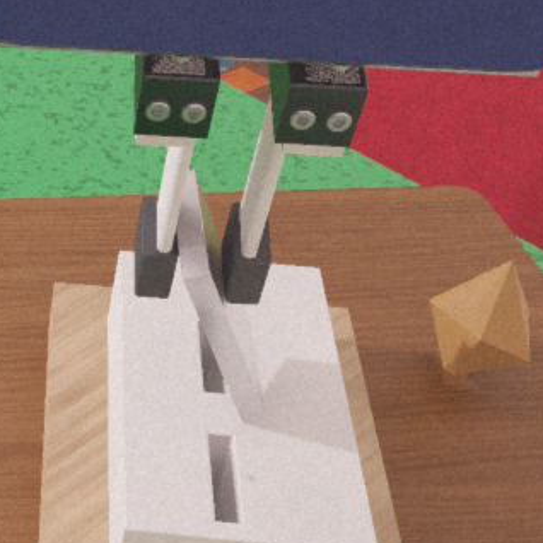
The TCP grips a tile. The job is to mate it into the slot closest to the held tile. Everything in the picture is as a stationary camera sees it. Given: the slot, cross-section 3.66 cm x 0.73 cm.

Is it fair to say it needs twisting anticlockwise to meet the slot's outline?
No
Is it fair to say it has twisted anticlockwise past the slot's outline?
Yes
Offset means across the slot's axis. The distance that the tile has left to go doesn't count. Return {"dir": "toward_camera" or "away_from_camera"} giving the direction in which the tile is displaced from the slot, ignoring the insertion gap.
{"dir": "toward_camera"}
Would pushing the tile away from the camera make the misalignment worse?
No
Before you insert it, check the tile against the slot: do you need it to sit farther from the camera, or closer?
Farther
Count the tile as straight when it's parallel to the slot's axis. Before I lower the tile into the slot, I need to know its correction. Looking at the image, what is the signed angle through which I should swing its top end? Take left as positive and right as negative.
-21°
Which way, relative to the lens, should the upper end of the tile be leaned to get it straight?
Away from the lens
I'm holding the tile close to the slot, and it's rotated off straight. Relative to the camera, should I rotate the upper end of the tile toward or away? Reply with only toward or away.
away
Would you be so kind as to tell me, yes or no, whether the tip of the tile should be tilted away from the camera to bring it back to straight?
No
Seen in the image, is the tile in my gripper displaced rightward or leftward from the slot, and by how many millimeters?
Rightward, 11.1 mm
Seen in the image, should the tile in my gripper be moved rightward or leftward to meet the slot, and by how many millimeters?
Leftward, 11.1 mm
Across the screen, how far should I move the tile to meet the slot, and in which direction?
11.1 mm to the left
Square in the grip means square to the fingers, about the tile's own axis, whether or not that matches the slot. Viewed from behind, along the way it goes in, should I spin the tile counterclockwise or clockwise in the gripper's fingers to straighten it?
clockwise
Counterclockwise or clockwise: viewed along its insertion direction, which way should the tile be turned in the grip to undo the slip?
It should be turned clockwise in the grip.
